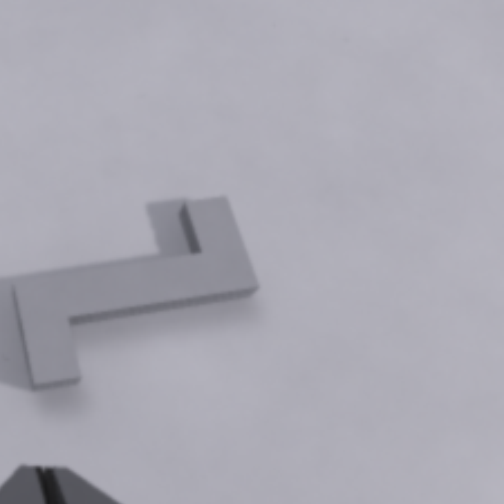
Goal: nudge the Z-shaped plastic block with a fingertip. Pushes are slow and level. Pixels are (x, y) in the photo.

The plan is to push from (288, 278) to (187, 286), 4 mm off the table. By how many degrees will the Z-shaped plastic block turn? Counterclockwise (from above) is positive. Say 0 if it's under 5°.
0

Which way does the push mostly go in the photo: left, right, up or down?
left
